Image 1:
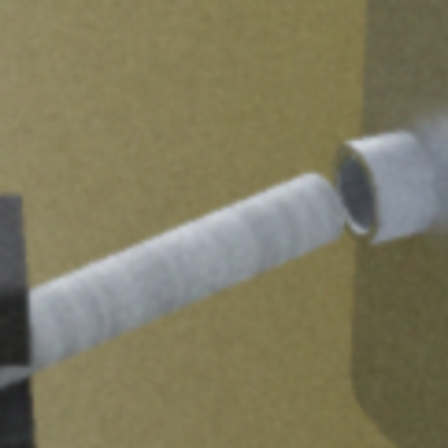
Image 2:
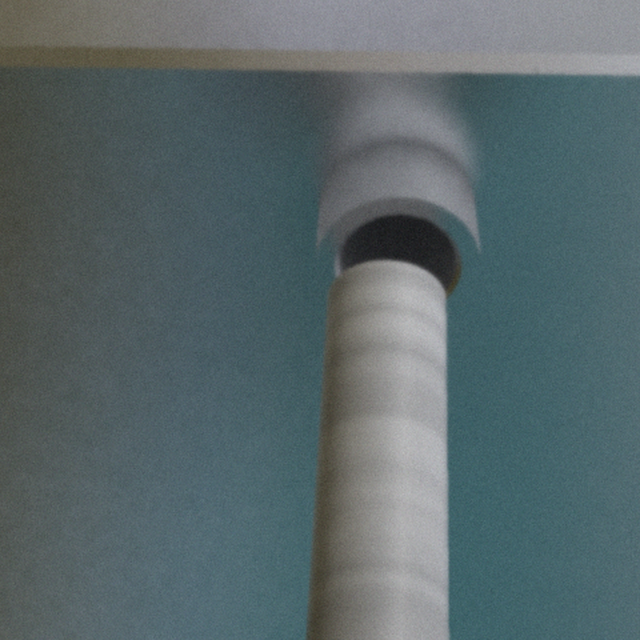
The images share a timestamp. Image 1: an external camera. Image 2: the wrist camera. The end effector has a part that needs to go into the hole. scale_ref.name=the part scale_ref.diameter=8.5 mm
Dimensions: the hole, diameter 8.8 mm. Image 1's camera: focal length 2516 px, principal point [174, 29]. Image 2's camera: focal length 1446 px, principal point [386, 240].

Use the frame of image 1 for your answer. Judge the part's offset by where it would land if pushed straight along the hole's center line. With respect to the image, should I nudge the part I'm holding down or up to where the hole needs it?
up

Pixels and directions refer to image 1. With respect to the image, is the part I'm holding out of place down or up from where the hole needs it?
down

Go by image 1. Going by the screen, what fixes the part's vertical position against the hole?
Bring it higher

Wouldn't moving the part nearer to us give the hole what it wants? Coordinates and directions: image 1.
Yes

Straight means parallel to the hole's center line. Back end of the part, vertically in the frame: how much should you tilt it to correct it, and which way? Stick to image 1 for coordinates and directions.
8°, up

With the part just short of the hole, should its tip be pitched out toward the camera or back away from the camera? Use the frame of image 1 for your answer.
Out toward the camera

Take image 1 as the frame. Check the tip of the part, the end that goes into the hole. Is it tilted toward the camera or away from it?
Away from it
